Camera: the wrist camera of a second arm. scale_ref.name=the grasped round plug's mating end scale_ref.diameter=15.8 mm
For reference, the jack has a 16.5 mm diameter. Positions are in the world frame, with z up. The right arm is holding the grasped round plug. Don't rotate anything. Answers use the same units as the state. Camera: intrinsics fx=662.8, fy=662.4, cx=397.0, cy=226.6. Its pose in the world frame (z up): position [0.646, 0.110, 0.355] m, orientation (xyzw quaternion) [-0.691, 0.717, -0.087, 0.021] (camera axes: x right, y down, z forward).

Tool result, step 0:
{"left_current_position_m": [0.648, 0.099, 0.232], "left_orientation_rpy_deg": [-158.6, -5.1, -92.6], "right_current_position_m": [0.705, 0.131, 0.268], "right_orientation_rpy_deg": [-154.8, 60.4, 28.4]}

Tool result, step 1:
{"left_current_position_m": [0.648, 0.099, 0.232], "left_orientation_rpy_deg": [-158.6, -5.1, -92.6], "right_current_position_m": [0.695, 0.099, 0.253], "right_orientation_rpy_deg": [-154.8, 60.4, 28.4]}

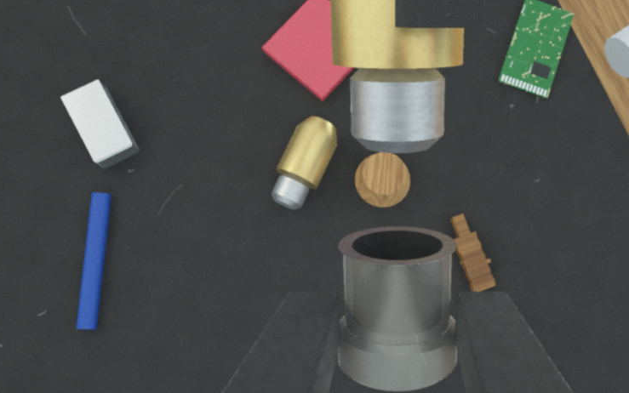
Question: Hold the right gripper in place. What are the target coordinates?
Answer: [0.695, 0.099, 0.253]
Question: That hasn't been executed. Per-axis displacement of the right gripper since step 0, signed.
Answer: [-0.010, -0.032, -0.015]
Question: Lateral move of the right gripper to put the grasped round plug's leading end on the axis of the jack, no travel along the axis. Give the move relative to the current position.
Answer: [0.000, 0.000, 0.000]
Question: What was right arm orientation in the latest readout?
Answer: [-154.8, 60.4, 28.4]
